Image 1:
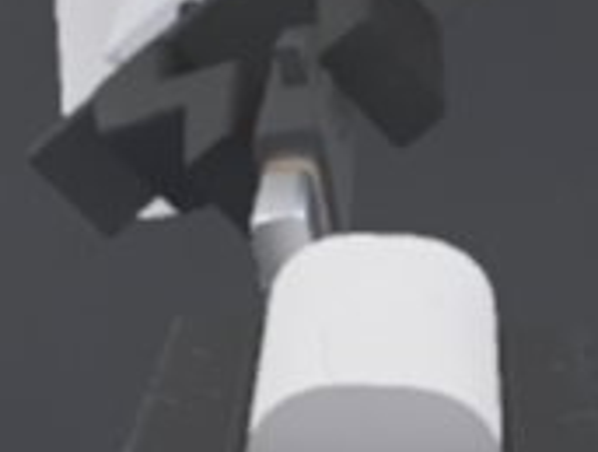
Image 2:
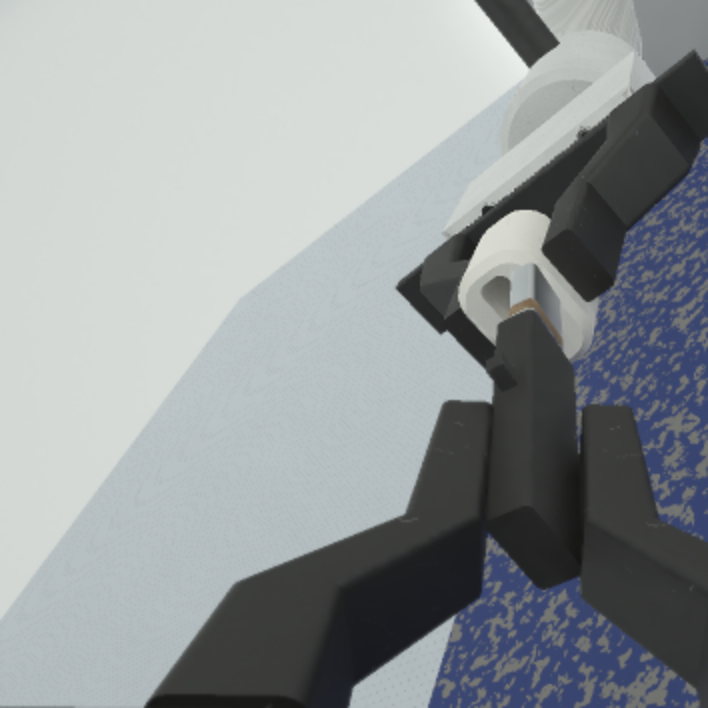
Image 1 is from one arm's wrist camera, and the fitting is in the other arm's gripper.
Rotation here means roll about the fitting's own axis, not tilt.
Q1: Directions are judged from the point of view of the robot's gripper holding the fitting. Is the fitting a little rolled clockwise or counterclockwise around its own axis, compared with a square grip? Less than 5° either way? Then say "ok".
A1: Counterclockwise
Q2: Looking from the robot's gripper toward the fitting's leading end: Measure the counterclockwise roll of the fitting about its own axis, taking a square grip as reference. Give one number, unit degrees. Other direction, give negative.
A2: 31
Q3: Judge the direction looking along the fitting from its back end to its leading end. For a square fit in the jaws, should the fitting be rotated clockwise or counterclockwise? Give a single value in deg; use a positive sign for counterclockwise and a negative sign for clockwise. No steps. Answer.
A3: -31
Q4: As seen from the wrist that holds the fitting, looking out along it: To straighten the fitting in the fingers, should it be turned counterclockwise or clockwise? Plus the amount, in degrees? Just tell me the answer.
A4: 31° clockwise
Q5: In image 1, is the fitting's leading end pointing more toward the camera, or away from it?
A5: Toward
